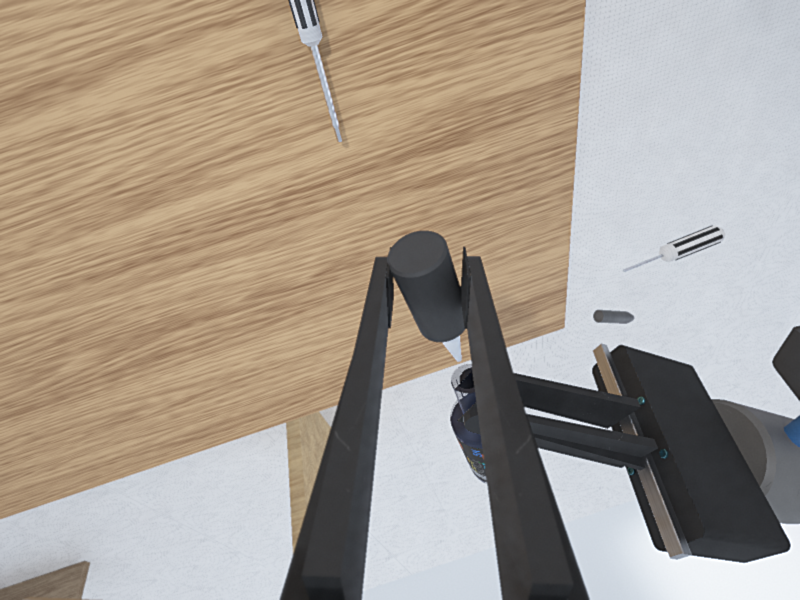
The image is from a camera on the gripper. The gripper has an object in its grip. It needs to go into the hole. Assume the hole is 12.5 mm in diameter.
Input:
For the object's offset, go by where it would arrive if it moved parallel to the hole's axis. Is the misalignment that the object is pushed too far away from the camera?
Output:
No
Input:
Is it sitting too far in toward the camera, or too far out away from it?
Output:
Too far in toward the camera
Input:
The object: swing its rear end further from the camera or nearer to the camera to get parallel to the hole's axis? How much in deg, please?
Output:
Further, 5°
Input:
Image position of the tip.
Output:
(459, 359)
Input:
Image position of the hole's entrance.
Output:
(468, 378)
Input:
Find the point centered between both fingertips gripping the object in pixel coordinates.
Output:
(427, 271)
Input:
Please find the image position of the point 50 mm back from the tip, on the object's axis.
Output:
(433, 294)
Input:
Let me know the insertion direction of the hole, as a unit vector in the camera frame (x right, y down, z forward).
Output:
[0.30, 0.66, 0.69]
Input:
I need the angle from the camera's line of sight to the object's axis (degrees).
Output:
31°
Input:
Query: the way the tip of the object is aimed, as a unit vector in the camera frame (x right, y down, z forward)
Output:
[0.30, 0.59, 0.75]
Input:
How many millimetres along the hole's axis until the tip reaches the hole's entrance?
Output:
26 mm
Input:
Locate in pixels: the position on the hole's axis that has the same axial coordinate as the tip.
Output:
(457, 349)
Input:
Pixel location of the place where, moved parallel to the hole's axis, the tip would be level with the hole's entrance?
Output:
(469, 388)
